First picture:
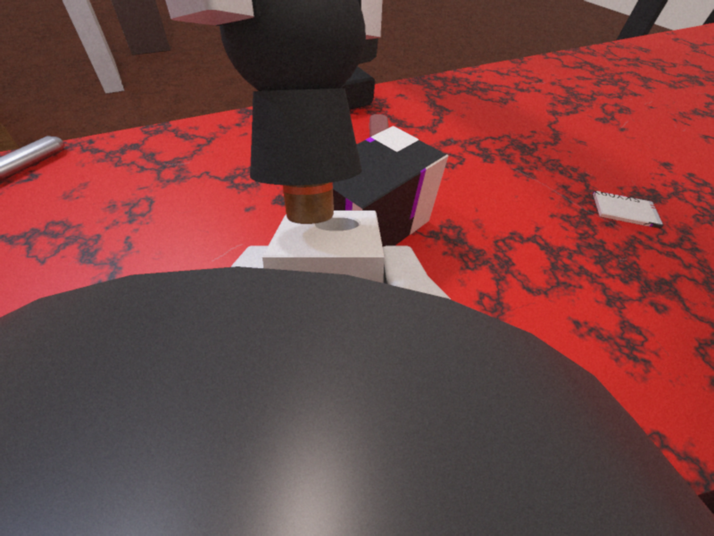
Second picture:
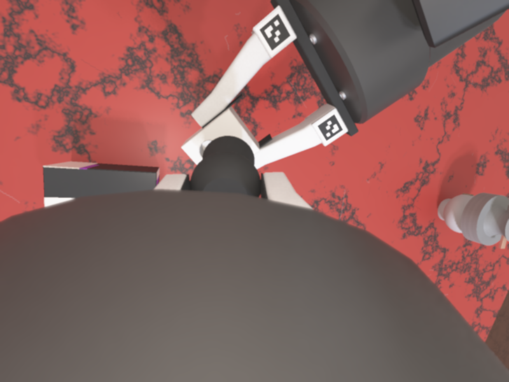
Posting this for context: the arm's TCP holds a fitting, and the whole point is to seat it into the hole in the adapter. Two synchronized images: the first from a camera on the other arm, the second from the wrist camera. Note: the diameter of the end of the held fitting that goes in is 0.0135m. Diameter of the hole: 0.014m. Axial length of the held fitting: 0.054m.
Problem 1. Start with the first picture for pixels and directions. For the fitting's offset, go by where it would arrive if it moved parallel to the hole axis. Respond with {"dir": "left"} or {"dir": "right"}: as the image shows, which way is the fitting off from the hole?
{"dir": "left"}

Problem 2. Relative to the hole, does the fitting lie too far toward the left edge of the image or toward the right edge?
It lies too far toward the left edge.

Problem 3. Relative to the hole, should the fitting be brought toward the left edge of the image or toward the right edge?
It should be brought toward the right edge.

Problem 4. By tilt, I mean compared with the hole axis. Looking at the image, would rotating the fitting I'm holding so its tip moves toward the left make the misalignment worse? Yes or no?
No

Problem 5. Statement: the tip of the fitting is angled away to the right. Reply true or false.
true

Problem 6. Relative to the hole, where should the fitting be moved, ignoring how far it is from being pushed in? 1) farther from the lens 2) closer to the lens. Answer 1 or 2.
1
